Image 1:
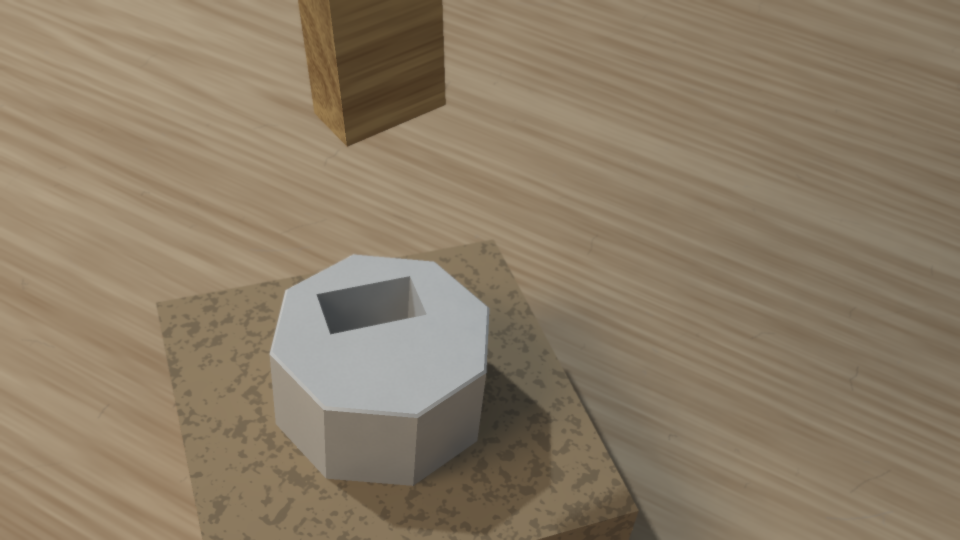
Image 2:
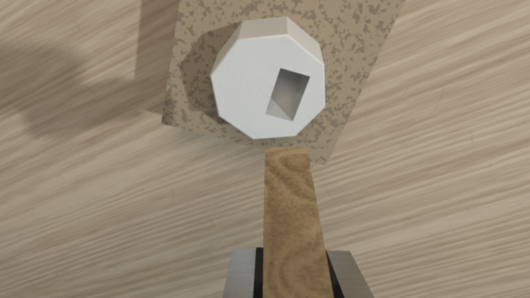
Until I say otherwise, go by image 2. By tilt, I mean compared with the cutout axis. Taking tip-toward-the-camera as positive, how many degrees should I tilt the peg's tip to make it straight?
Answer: 5 degrees

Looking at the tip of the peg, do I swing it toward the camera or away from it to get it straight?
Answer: Toward

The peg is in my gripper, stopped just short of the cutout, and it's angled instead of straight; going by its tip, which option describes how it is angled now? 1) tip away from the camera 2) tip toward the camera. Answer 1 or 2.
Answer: 1

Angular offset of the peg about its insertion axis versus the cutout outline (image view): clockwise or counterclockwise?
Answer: counterclockwise

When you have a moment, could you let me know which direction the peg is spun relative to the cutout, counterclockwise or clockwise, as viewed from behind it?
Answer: Counterclockwise

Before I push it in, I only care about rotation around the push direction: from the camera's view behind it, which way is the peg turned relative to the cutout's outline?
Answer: Counterclockwise

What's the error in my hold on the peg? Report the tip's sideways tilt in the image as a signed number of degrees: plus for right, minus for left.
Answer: -2°

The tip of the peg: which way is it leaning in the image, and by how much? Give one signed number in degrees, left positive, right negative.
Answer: 2°

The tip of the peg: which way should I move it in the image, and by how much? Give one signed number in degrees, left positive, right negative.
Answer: -2°

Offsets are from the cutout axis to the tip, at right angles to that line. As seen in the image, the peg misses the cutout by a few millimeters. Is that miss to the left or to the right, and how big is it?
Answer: To the left, 1.9 mm

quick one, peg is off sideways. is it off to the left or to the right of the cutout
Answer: to the left
